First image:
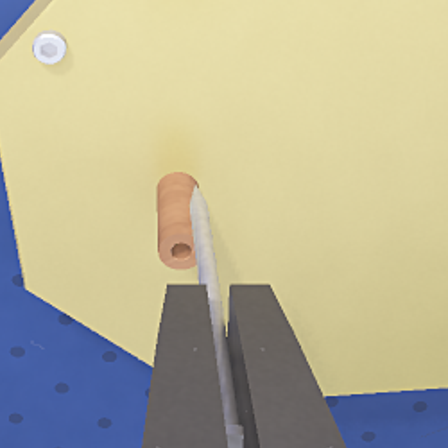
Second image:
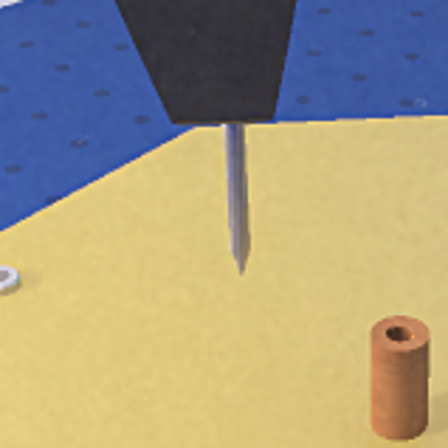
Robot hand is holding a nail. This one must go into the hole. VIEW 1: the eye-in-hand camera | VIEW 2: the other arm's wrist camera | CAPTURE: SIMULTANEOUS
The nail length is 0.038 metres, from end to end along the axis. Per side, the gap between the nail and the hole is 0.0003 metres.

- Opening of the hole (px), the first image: [181, 251]
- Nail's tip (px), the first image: [195, 186]
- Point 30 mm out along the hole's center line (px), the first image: [191, 440]
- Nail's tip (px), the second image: [241, 274]
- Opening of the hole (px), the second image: [400, 333]
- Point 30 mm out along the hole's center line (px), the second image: [402, 112]
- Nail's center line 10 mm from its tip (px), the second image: [238, 201]
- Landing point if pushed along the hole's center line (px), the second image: [244, 325]
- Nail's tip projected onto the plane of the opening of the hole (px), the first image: [192, 151]
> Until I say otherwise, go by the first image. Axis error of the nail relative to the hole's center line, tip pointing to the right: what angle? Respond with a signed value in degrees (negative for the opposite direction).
-2.1
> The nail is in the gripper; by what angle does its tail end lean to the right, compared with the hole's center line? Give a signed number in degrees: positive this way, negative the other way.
2.1
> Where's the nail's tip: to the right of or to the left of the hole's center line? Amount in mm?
2.8 mm right
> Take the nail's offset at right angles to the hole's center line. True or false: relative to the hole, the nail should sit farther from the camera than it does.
True
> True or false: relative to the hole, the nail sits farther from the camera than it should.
False
